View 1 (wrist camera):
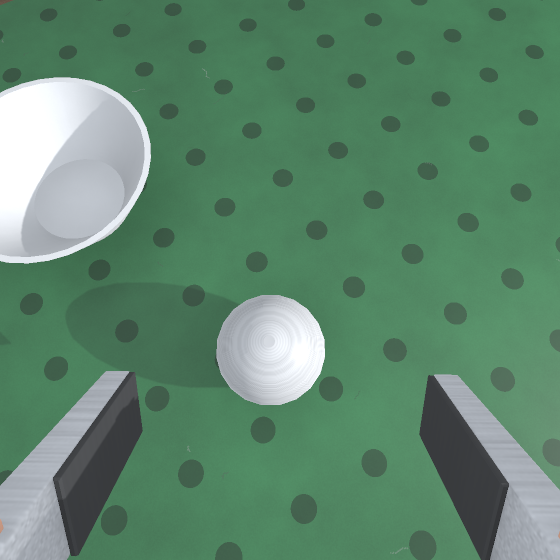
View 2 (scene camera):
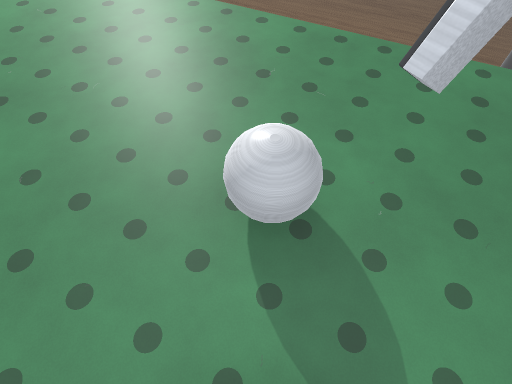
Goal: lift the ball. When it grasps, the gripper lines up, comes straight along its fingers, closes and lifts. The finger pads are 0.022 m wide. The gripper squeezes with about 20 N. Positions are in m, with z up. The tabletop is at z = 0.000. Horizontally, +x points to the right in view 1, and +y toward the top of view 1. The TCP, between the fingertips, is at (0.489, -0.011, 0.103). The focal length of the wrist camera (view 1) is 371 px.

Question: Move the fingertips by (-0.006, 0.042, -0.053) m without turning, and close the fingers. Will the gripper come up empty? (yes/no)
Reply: yes

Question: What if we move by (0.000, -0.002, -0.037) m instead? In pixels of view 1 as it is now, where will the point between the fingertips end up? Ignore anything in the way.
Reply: (280, 406)

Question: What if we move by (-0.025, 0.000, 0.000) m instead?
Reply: (200, 403)

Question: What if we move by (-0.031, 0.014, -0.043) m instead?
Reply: (209, 367)

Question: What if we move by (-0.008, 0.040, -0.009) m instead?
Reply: (259, 285)
